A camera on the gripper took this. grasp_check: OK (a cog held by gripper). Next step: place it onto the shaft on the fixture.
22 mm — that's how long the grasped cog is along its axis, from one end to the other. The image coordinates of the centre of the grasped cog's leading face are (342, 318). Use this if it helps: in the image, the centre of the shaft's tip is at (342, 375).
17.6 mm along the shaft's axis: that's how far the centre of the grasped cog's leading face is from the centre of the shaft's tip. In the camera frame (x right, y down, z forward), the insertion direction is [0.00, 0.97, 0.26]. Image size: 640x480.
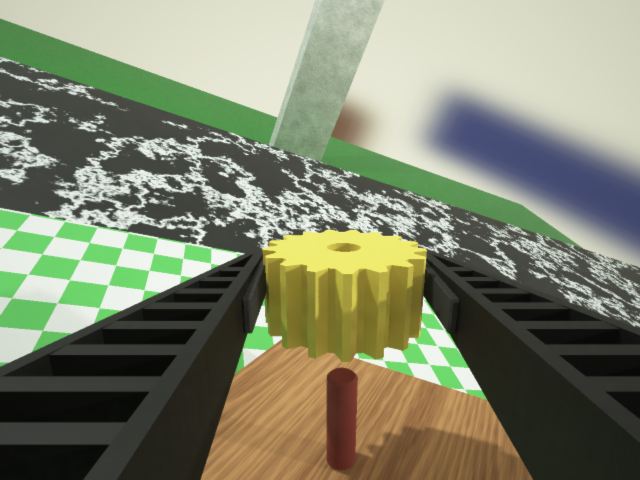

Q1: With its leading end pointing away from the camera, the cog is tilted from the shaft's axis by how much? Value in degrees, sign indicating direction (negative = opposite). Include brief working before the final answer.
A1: Leading end at (342, 318)
20 mm back along its center line: (343, 254)
If it were straight, that would be at (343, 254)
The difference has a component of 0.3 px further from the camera
At about 1.03 px/mm, that's 0.3 / 1.03 = 0.3 mm
Its tail end leans asin(0.3 / 20) = 1° that way, so its leading end points nearer to the camera
Final answer: -1
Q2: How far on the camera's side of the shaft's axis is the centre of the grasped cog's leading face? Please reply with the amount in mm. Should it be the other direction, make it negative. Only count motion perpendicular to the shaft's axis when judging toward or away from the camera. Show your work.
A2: Leading end at (342, 318), shaft at (342, 375)
Gap along the axis ≈ 17.6 mm
Pushed straight on, it lands at (341, 370)
Its miss has a component of 4.6 px further from the camera
Scale that way ≈ 1.97 px/mm
Offset = 4.6 / 1.97 = 2.3 mm
Final answer: -2.3
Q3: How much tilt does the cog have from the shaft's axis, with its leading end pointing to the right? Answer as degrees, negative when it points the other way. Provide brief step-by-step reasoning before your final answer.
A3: Leading end at (342, 318)
20 mm back along its center line: (343, 254)
If it were straight, that would be at (343, 254)
The difference has a component of 0.0 px to the left
At about 3.53 px/mm, that's 0.0 / 3.53 = 0.0 mm
Its tail end leans asin(0.0 / 20) = 0° that way
Final answer: 0
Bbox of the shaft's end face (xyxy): [329, 367, 355, 383]
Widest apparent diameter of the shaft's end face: 26 px
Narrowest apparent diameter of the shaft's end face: 16 px
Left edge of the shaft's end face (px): (329, 374)
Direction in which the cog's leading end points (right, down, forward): [0.00, 0.97, 0.24]
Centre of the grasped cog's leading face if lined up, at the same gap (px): (343, 322)
